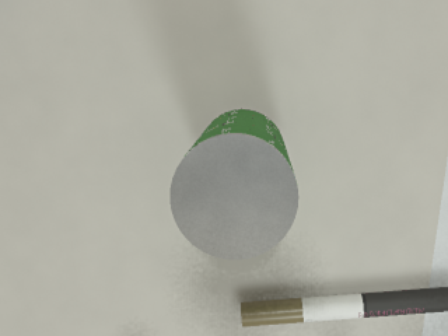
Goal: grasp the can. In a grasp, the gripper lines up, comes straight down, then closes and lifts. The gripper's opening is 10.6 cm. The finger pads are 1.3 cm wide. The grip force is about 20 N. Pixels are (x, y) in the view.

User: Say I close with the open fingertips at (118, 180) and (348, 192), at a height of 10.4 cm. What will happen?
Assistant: It's held firmly, and lifts cleanly.
